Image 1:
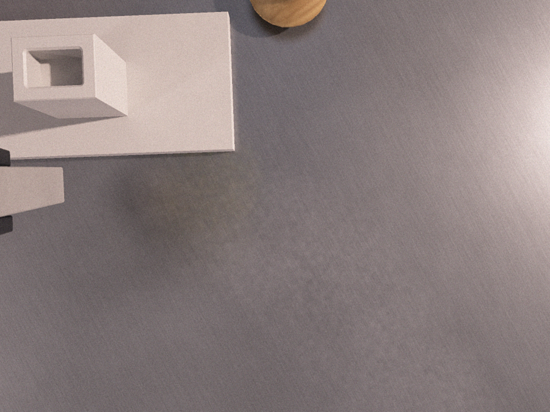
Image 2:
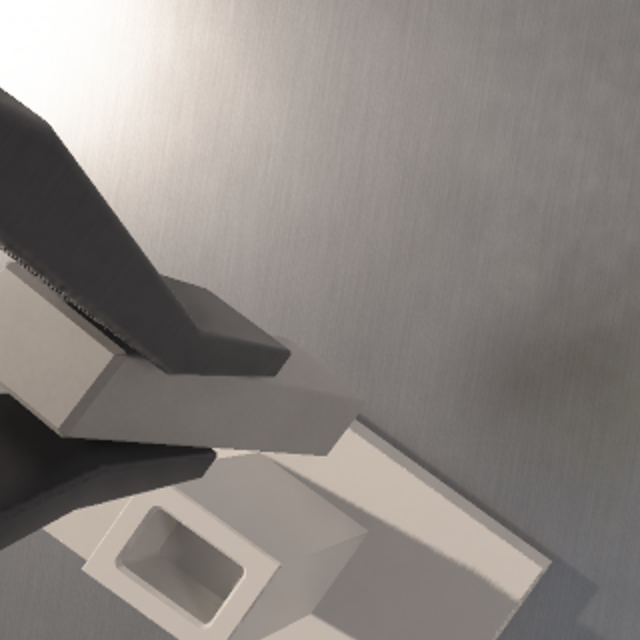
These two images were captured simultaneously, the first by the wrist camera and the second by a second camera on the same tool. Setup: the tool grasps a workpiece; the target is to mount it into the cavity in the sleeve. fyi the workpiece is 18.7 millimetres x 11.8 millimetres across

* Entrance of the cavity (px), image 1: (53, 67)
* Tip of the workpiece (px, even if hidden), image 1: (35, 185)
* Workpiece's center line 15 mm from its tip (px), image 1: (18, 187)
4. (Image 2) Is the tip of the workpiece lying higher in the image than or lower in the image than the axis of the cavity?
Higher
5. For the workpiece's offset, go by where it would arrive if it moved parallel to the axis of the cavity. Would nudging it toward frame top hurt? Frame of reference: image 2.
Yes
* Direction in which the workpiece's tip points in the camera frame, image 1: [-0.11, -0.07, 0.99]
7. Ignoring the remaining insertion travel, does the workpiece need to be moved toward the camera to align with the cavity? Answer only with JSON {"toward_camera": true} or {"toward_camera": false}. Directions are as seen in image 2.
{"toward_camera": false}
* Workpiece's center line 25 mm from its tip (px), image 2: (218, 381)
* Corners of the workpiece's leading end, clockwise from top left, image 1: (7, 170), (61, 169), (62, 200), (8, 201)
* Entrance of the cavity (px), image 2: (180, 567)
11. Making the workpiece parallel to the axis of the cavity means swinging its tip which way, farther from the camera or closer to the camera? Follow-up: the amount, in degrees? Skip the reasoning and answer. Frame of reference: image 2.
2° farther
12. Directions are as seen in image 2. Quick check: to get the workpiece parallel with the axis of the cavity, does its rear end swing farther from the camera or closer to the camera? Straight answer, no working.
Closer
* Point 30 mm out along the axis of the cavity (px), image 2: (63, 605)
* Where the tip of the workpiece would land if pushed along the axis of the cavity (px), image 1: (46, 186)
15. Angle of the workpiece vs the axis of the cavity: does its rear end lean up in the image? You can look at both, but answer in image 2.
Yes
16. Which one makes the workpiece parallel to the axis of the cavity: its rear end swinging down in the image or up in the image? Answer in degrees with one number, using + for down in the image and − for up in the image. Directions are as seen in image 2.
7
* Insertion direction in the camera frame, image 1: [0.01, -0.01, 1.00]
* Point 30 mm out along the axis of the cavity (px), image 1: (9, 41)
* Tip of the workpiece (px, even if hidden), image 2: (307, 397)
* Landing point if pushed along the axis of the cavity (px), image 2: (329, 395)
